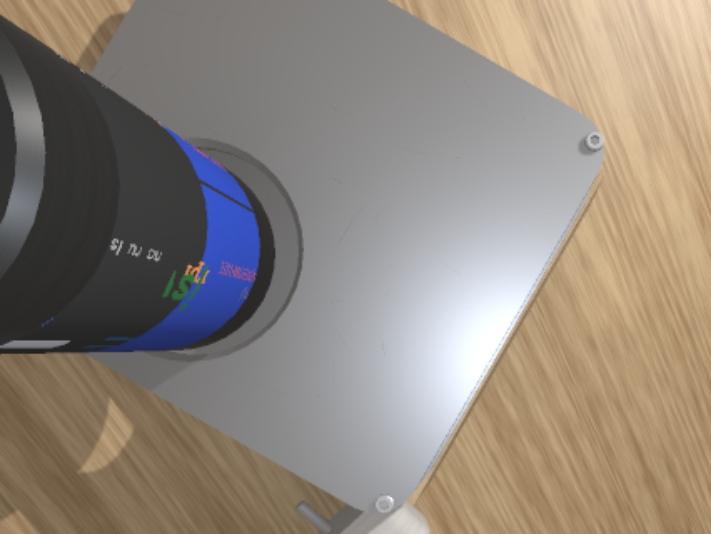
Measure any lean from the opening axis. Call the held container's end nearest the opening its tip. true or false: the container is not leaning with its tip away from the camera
false

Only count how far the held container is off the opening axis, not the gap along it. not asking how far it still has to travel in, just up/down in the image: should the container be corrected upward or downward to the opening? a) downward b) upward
b

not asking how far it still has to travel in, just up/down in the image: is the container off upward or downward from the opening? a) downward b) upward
a
